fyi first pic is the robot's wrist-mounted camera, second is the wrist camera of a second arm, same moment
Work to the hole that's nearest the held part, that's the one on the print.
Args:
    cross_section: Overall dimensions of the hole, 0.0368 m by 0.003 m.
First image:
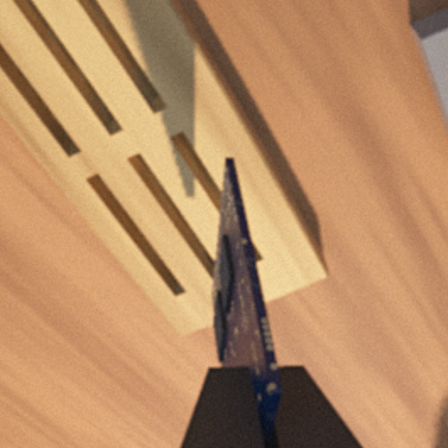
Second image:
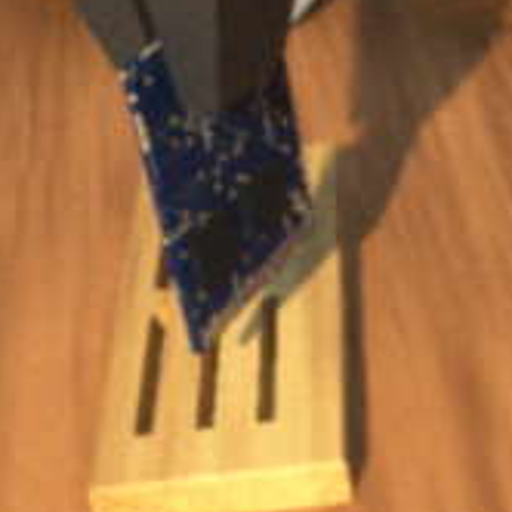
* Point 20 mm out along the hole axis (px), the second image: x=246, y=250
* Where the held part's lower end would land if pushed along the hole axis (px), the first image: x=216, y=195
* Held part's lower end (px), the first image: x=221, y=232
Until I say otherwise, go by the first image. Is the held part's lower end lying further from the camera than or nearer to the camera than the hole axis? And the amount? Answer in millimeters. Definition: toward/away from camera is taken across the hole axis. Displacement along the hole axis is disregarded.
Nearer, 1.7 mm
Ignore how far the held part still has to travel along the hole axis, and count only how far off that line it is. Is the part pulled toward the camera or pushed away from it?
pulled
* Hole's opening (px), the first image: x=220, y=202
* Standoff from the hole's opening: 11.6 mm
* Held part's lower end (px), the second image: x=257, y=290
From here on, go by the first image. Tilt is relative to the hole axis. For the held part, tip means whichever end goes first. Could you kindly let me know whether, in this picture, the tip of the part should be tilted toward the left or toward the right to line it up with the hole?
The tip should be tilted toward the right.
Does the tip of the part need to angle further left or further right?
Further right
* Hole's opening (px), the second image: x=267, y=356
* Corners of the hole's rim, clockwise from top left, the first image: x=169, y=137, x=182, y=131, x=264, y=259, x=251, y=264
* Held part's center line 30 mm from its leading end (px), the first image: x=243, y=359
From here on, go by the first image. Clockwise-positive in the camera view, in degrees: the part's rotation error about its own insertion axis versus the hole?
30°
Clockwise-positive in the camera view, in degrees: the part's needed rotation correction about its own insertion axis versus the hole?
-30°
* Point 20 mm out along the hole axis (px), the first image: x=229, y=268
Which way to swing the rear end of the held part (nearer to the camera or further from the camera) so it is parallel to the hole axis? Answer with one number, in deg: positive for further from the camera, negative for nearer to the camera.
-5
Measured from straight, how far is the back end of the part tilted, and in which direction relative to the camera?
5°, away from the camera
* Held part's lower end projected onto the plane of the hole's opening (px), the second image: x=269, y=350
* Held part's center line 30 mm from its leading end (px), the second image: x=221, y=126
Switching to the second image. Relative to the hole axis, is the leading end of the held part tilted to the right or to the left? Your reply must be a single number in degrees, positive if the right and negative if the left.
1
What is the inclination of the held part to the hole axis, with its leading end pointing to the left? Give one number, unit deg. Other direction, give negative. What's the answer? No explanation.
-1
